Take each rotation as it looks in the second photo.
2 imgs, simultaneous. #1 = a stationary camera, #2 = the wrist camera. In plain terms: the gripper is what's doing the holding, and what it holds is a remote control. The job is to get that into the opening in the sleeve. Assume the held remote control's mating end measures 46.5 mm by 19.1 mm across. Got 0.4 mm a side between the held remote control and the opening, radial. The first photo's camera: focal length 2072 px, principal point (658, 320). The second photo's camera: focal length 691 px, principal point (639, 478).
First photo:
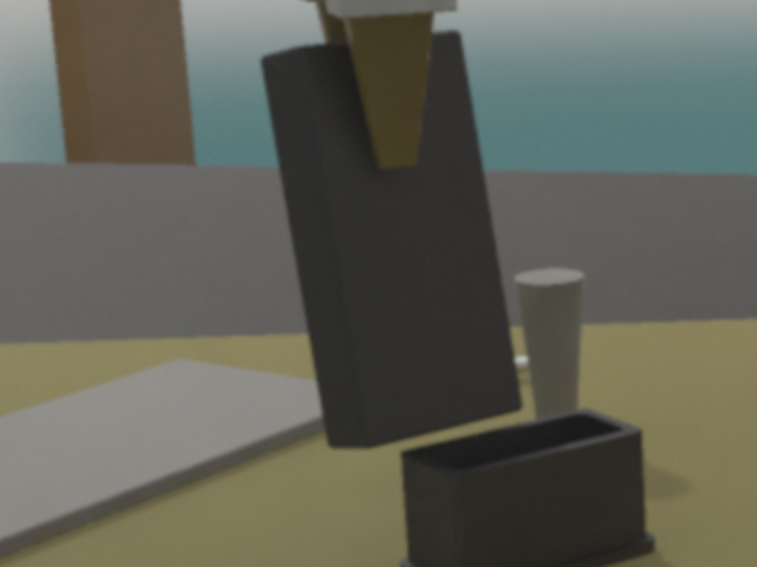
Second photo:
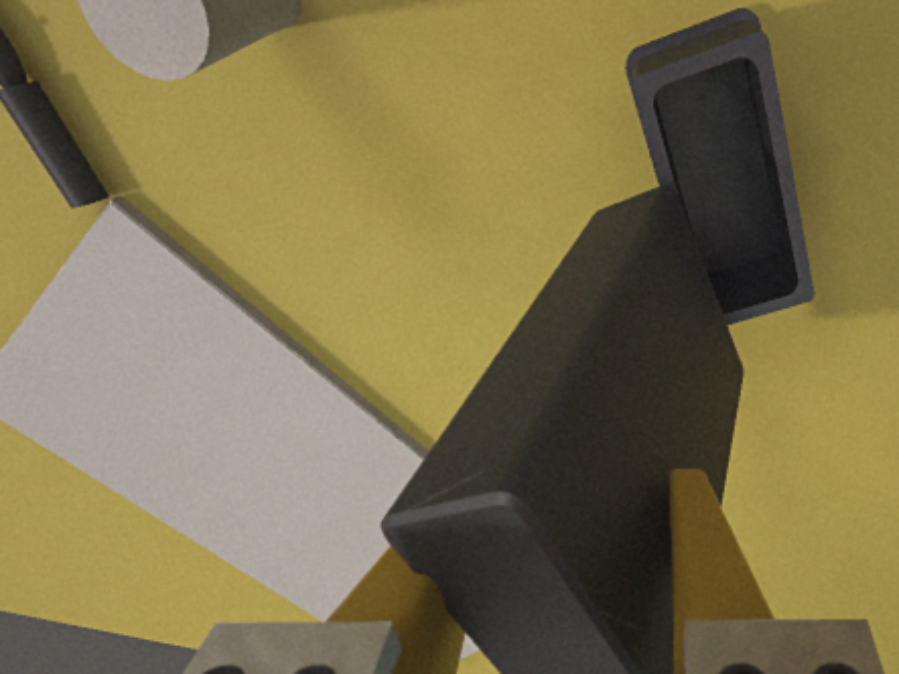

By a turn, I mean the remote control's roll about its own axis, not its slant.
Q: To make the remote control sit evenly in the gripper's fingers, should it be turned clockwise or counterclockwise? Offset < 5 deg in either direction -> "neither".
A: Clockwise
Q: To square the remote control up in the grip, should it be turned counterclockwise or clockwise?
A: Clockwise
